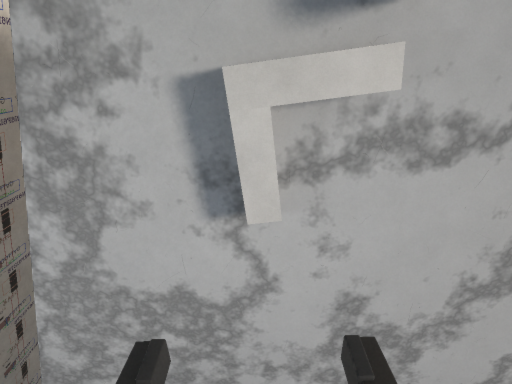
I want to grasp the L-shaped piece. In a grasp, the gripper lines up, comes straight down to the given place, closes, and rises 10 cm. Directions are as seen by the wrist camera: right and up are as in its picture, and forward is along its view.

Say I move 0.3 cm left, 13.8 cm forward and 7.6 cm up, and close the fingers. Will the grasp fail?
No

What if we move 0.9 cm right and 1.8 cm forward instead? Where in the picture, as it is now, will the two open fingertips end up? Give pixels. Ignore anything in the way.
[203, 326] and [351, 323]

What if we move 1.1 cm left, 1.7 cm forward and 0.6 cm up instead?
[154, 313] and [303, 309]

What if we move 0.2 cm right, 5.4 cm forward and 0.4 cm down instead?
[203, 301] and [316, 298]

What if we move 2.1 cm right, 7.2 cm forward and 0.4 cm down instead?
[238, 290] and [339, 288]

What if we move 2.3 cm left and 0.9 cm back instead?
[89, 364] and [279, 360]

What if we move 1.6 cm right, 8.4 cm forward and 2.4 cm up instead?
[232, 243] and [327, 240]

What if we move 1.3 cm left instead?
[133, 349] and [306, 346]
